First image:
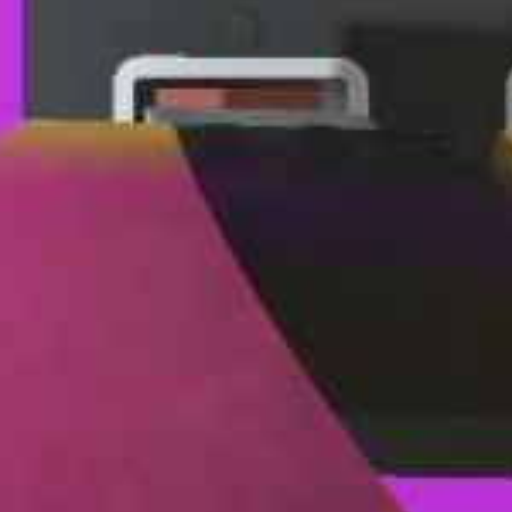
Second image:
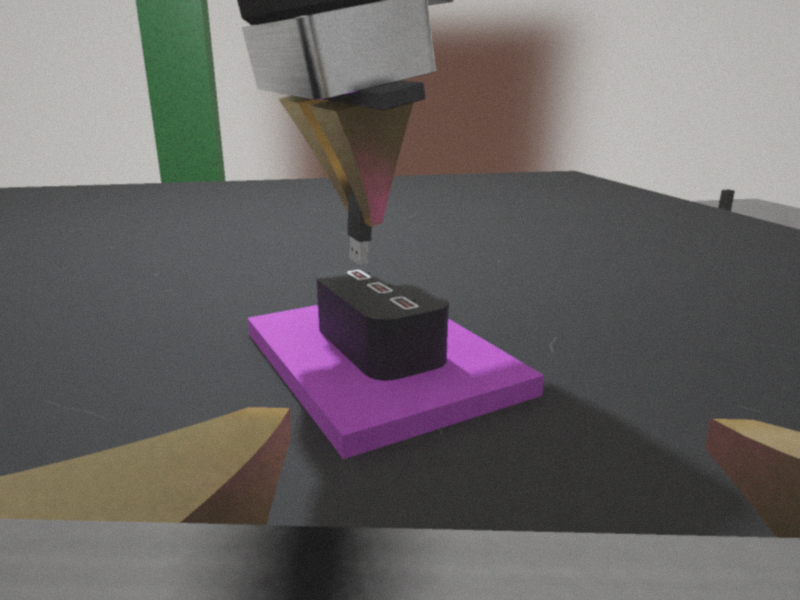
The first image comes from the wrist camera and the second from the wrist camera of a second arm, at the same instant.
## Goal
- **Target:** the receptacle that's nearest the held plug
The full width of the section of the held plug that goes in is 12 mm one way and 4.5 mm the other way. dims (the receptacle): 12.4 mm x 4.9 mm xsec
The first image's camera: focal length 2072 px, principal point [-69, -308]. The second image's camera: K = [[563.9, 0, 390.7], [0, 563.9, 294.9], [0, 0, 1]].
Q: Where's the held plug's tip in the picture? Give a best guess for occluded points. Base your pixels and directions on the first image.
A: [253, 149]
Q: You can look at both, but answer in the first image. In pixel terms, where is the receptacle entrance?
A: [240, 118]
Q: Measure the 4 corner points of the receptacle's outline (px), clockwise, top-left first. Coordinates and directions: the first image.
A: [133, 75], [348, 77], [348, 162], [133, 160]
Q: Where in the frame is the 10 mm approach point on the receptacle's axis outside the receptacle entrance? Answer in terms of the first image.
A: [259, 159]
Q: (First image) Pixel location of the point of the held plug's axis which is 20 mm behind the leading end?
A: [323, 234]
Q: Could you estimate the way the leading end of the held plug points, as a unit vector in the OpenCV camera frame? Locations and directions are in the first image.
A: [0.00, 0.03, 1.00]
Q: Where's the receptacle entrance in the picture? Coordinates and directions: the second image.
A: [358, 274]
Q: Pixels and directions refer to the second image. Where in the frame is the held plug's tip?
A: [358, 261]
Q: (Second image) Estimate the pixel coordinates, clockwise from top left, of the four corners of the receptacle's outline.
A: [349, 272], [358, 270], [368, 277], [359, 279]
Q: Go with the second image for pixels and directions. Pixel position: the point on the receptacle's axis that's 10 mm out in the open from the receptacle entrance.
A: [358, 255]
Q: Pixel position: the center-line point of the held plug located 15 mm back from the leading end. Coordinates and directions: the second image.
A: [359, 231]
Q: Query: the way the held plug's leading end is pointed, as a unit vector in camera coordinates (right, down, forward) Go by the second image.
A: [-0.06, 0.93, 0.36]
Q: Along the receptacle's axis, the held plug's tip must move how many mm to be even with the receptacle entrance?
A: 7.0 mm
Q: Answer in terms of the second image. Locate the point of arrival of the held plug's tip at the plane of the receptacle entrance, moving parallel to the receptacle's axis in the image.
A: [358, 274]
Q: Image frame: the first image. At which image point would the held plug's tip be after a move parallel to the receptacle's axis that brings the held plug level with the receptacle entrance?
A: [240, 122]
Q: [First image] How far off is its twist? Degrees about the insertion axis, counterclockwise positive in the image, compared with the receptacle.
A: -1.6
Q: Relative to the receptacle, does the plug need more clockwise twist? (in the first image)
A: No.
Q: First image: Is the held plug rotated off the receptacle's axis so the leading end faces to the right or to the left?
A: Left
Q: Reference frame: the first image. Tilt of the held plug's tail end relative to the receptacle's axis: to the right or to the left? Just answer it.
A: Right
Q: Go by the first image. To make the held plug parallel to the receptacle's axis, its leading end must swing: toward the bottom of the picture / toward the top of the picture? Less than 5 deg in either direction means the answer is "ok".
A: ok
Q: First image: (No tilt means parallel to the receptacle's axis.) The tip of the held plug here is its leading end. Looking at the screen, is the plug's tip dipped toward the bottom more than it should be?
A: Yes
